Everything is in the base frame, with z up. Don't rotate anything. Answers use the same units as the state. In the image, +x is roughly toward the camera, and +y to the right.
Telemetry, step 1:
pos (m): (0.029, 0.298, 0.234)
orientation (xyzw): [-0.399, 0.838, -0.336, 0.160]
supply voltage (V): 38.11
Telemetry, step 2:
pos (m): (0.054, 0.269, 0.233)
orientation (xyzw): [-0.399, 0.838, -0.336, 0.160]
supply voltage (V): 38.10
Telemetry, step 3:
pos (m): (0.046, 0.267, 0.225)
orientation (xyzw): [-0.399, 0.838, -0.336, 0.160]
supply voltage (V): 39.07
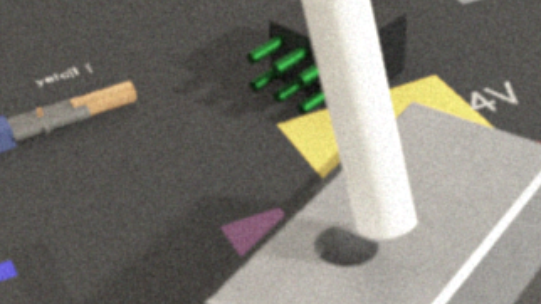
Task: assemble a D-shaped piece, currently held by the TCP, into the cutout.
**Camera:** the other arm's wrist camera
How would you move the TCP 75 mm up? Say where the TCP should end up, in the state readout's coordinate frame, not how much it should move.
(0.046, 0.267, 0.300)

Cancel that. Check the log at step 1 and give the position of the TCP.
(0.029, 0.298, 0.234)

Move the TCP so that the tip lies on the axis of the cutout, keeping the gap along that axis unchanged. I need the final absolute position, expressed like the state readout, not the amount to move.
(0.045, 0.260, 0.225)
